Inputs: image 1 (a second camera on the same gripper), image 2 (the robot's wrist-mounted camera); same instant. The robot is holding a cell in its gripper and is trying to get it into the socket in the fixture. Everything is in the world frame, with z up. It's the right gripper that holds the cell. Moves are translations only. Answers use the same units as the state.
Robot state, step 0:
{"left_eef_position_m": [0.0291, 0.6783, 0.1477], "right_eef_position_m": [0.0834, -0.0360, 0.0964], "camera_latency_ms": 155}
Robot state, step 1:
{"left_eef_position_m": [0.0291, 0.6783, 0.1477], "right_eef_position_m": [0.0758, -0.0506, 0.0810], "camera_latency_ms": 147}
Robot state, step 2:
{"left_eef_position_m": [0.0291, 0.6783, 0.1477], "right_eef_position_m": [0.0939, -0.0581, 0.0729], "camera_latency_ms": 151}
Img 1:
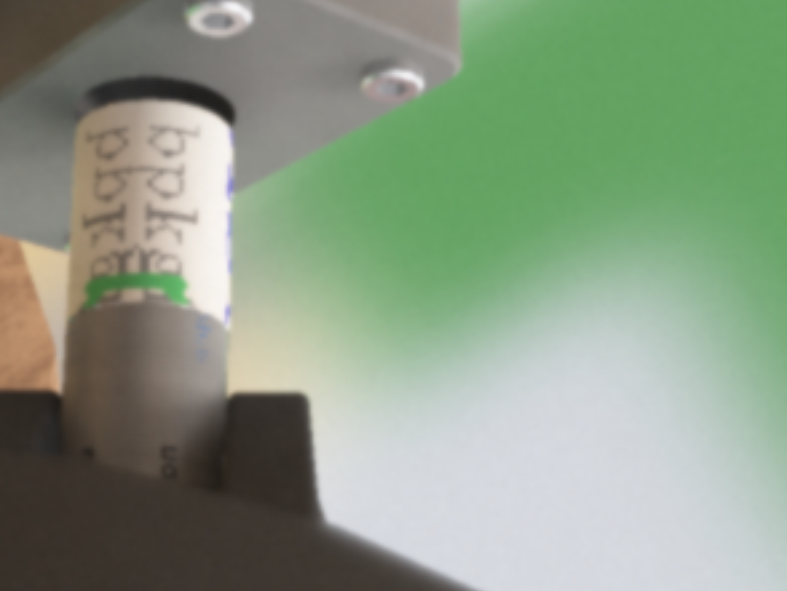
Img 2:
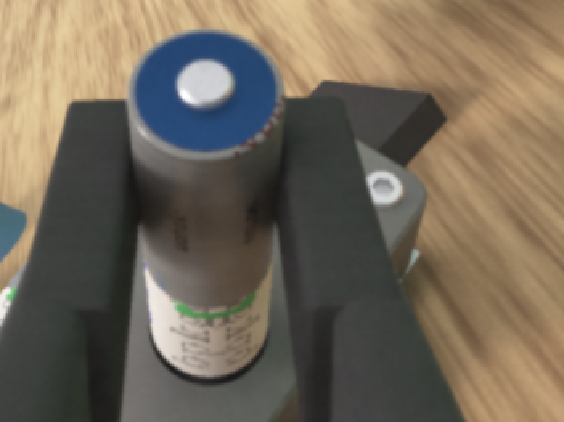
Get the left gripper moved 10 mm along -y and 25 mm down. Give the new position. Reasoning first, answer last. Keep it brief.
Now at [0.0291, 0.6783, 0.1477]
Move by [0.0000, -0.0100, -0.0250]
x: 0.0291 + 0.0000 = 0.0291
y: 0.6783 - 0.0100 = 0.6683
z: 0.1477 - 0.0250 = 0.1227
=> [0.0291, 0.6683, 0.1227]
